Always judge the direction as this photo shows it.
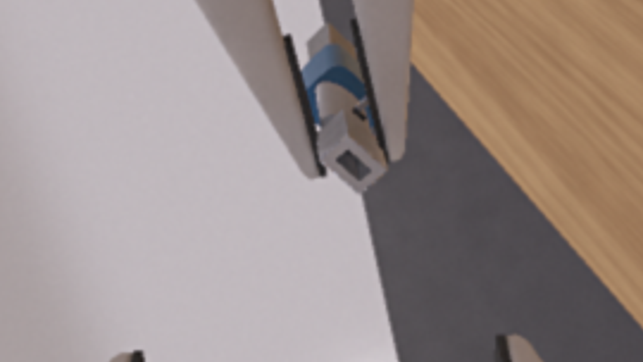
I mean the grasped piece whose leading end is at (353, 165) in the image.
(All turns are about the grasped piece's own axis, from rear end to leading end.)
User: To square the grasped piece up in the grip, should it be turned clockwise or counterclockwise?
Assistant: Clockwise

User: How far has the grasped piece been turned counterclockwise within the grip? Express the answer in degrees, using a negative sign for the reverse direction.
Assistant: 31
